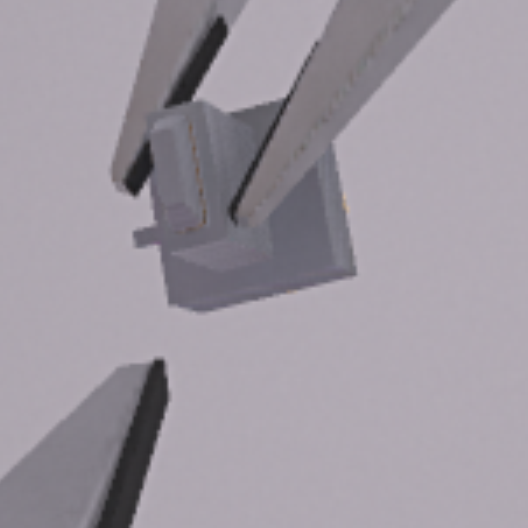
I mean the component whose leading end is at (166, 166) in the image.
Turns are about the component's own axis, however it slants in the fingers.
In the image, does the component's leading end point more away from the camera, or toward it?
toward
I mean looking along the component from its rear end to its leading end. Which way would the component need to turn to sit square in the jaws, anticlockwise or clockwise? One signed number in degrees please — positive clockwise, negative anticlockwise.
-28.4
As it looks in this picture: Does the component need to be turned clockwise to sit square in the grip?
yes
